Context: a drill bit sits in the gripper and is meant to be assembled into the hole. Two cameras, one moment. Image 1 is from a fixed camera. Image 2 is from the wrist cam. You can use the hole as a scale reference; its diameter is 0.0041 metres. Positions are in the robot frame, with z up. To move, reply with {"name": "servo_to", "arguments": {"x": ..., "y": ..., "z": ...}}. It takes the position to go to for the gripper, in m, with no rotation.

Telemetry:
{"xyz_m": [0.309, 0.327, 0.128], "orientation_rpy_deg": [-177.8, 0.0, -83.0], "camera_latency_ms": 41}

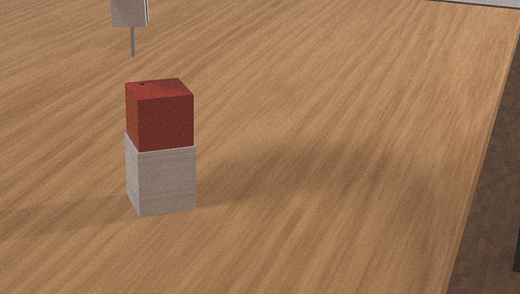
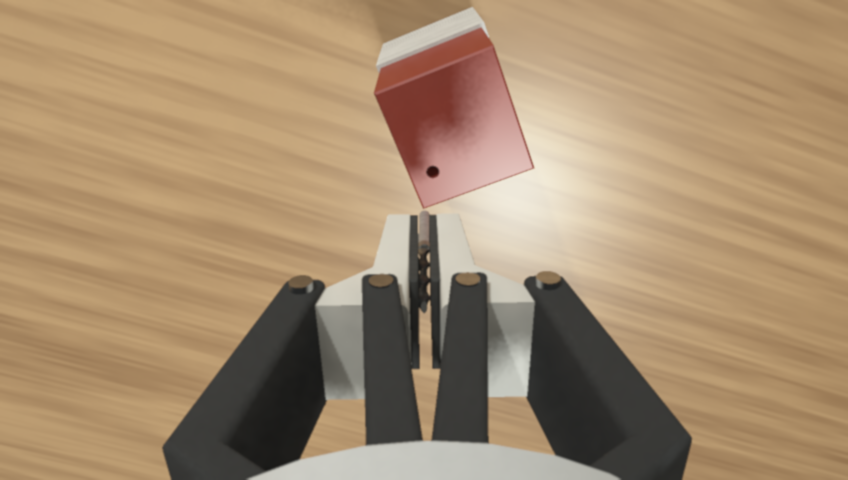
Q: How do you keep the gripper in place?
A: {"name": "servo_to", "arguments": {"x": 0.309, "y": 0.327, "z": 0.128}}

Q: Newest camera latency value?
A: 41 ms
